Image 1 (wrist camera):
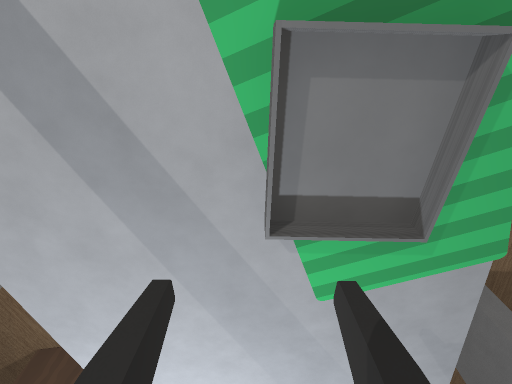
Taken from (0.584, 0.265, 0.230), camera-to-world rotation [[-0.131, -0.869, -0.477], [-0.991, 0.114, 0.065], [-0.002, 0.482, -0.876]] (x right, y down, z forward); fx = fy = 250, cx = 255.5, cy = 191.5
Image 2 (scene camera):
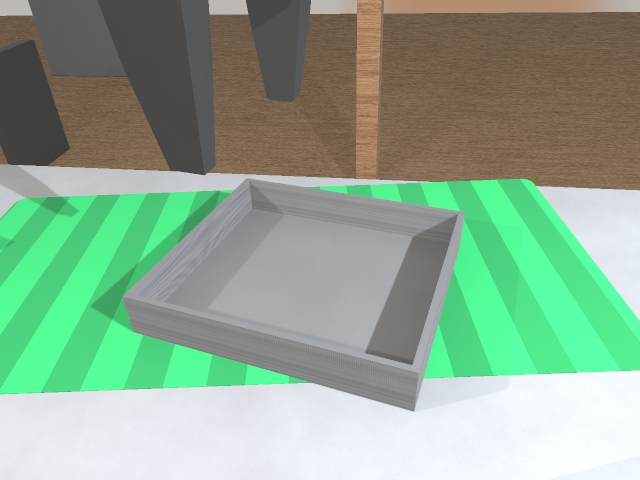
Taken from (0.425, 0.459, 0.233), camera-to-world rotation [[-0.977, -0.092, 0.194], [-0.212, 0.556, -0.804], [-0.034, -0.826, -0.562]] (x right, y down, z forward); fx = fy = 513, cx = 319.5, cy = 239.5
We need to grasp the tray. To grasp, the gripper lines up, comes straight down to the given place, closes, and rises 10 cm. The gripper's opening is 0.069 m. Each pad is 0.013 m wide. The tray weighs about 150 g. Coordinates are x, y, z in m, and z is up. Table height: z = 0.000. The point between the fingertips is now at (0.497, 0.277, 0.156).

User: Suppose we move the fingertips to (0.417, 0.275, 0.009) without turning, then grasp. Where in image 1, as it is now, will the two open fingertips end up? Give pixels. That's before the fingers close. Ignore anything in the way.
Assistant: (235, 227) and (298, 228)

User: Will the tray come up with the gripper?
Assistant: No.

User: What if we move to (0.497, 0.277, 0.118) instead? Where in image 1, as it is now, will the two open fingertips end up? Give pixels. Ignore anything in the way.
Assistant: (193, 232) and (316, 233)

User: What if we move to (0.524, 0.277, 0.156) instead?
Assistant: (152, 239) and (336, 240)
